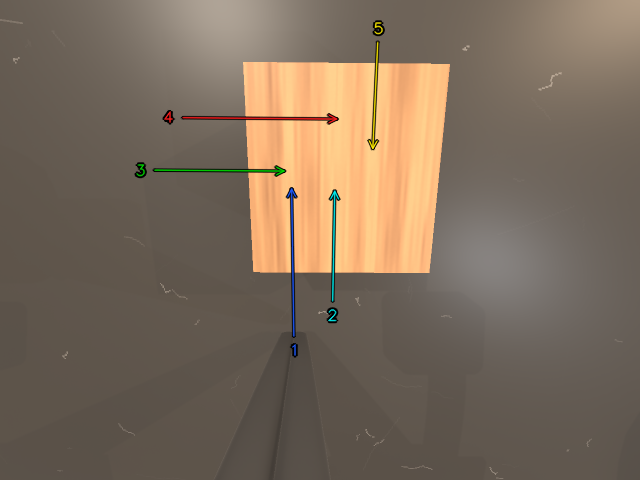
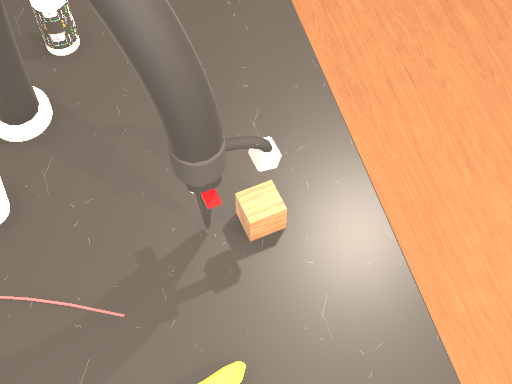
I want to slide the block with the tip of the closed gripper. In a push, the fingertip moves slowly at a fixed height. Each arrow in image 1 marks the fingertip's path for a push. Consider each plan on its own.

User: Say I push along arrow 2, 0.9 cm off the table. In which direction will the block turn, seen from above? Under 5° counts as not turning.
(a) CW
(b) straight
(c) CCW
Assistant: b

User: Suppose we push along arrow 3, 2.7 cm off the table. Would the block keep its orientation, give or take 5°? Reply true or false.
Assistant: true
